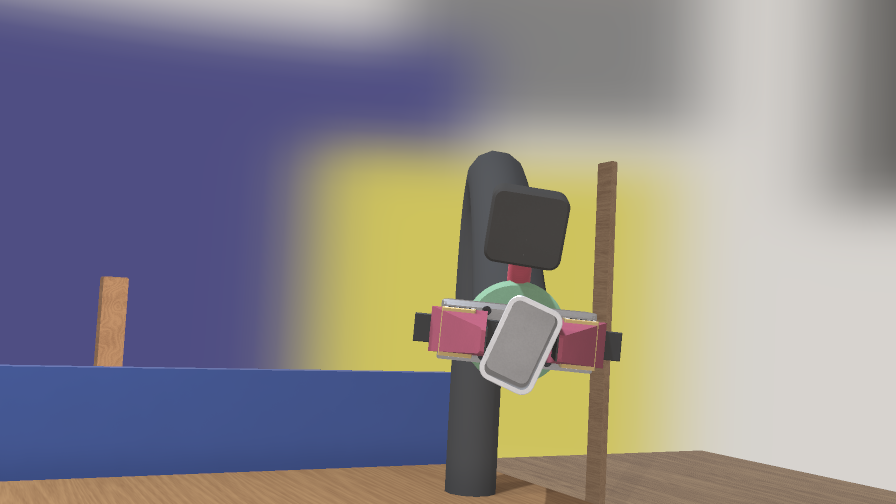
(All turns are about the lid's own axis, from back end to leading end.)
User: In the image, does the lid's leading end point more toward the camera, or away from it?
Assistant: Toward

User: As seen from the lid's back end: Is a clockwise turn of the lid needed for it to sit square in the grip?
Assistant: Yes

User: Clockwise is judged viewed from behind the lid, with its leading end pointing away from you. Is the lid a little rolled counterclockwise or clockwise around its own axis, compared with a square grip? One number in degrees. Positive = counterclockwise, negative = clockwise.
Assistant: 20
